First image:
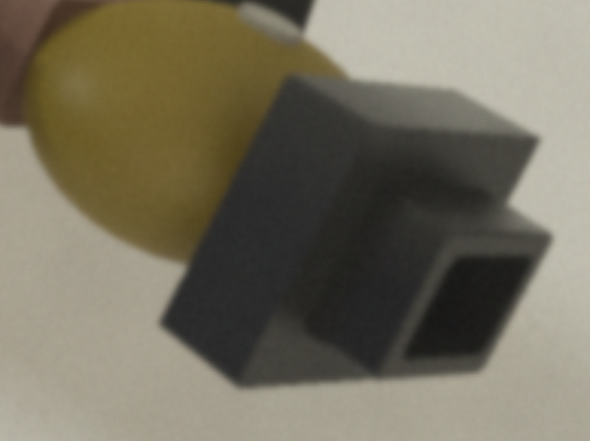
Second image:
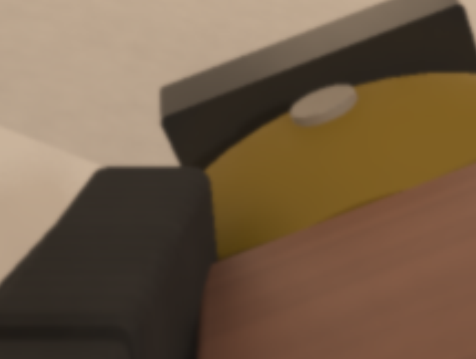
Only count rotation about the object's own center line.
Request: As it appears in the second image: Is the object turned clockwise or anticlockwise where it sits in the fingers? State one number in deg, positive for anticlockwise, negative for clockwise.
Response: +19

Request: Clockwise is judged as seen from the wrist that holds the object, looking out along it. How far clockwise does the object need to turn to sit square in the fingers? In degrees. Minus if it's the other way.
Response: +19

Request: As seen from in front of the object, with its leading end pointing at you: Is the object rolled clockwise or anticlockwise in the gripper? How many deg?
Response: clockwise, 19°
